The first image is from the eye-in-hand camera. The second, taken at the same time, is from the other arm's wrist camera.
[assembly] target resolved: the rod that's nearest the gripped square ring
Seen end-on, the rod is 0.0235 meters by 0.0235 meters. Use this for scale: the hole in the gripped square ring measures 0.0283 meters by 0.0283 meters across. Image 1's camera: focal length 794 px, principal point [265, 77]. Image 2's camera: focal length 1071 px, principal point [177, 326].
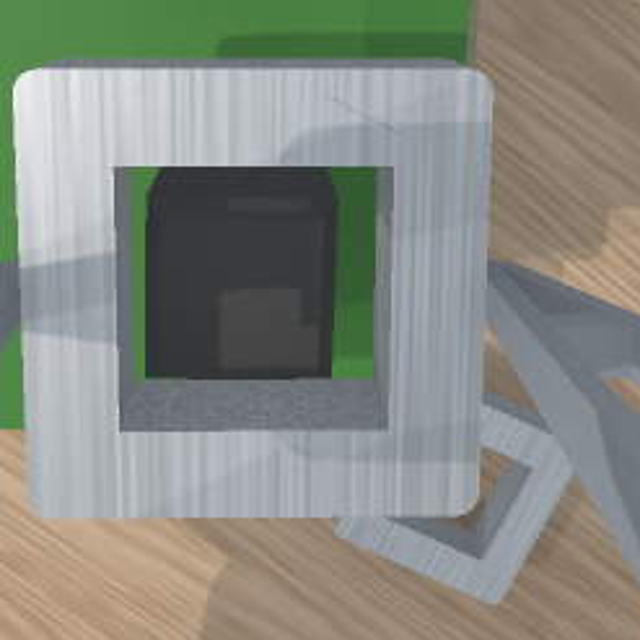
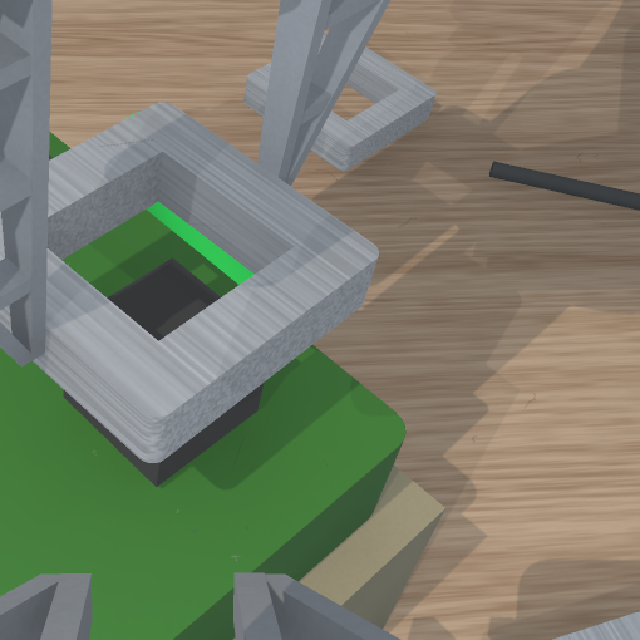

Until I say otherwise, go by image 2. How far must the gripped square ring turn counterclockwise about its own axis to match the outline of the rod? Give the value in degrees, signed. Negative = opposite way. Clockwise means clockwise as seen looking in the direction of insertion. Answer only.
-1
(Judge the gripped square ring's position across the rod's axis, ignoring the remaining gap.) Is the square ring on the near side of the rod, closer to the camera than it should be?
No
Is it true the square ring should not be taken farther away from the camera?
Yes
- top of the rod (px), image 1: [239, 296]
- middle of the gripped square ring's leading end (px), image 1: [254, 263]
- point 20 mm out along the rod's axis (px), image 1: [234, 380]
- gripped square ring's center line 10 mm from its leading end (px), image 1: [254, 297]
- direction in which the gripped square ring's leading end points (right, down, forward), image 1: [-0.01, -0.12, 0.99]
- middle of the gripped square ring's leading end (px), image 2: [156, 288]
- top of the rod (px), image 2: [169, 324]
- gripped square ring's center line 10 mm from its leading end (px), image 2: [160, 242]
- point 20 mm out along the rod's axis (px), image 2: [180, 232]
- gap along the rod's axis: 3 mm
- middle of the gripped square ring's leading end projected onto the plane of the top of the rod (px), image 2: [155, 300]
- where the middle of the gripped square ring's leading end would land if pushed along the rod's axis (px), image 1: [254, 255]
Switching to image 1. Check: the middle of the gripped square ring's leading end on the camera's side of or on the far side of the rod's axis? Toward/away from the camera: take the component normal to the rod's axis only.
camera's side
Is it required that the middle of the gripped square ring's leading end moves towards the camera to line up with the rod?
no
